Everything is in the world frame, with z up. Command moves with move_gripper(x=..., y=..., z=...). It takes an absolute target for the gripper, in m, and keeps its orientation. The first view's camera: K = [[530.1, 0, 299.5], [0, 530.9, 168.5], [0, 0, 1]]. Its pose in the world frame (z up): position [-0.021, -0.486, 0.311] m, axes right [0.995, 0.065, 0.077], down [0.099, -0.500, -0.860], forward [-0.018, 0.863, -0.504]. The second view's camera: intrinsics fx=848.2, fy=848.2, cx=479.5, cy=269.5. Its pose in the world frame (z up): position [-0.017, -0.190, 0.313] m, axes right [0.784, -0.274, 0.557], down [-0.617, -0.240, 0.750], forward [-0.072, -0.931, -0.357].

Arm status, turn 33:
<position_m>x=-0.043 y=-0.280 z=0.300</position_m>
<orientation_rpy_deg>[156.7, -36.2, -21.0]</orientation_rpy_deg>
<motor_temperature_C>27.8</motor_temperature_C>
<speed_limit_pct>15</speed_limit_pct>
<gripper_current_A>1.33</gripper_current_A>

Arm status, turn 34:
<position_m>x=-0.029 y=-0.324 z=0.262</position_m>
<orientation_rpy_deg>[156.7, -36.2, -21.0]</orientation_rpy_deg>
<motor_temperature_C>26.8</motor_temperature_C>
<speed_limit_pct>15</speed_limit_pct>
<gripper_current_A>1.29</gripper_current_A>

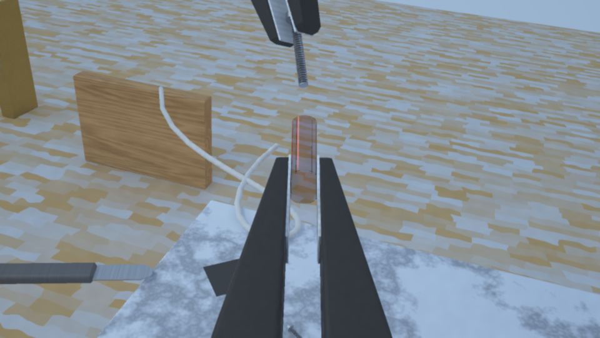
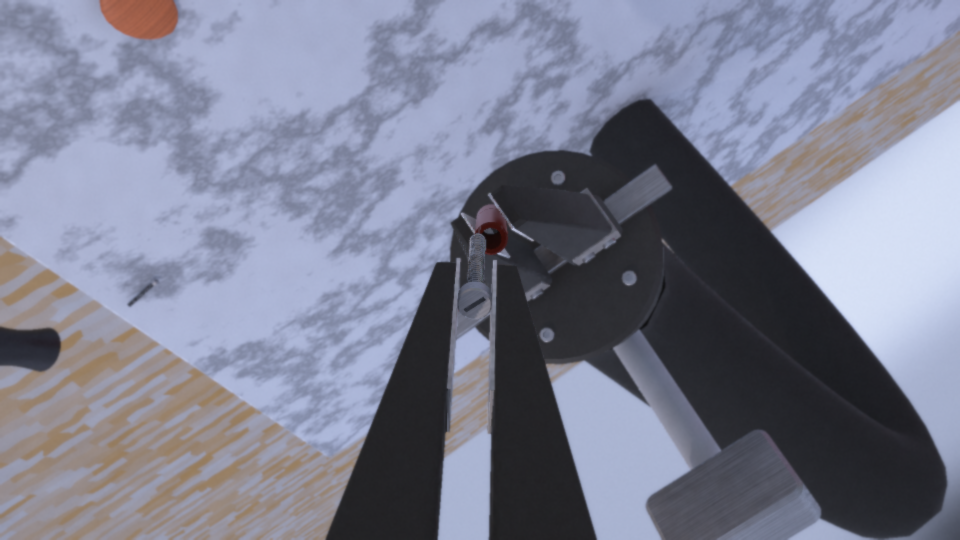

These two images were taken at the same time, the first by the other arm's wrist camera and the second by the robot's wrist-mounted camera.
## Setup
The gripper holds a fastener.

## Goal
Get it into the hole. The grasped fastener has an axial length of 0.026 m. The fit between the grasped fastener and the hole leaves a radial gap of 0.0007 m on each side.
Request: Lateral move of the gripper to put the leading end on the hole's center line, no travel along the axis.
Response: move_gripper(x=-0.029, y=-0.326, z=0.265)

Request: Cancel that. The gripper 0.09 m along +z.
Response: move_gripper(x=-0.029, y=-0.324, z=0.352)
